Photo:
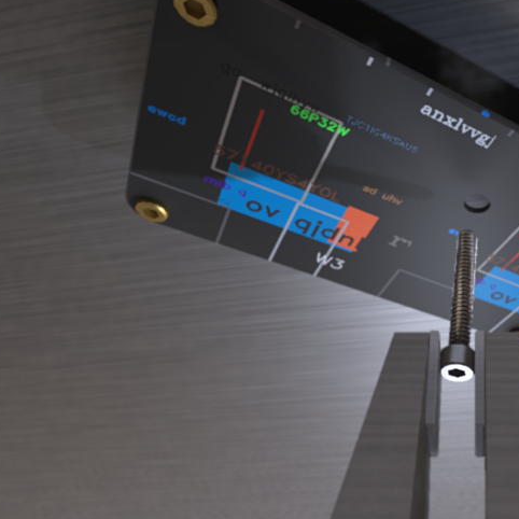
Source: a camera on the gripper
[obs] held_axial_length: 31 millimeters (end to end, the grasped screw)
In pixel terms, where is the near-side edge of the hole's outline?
(477, 194)

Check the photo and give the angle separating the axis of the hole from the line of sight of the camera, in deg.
47

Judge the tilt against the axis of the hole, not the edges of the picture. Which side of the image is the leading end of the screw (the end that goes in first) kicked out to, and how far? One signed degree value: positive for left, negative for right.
-2°

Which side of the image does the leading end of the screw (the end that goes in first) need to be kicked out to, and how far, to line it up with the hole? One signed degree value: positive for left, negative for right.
2°

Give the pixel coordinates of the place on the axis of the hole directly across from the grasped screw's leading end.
(476, 236)

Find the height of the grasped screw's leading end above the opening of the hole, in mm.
9

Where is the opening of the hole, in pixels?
(477, 204)

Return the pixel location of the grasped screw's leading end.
(467, 236)

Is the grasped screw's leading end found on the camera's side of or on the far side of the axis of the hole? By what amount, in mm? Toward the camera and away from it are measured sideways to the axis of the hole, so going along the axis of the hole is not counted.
0 mm

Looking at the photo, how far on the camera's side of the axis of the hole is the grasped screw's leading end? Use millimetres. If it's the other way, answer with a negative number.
0

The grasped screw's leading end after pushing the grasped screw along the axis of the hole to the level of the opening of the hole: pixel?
(468, 203)

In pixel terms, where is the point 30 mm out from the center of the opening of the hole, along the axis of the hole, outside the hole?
(473, 328)

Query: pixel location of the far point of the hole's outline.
(476, 213)

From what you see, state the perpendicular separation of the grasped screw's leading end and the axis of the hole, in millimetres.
2
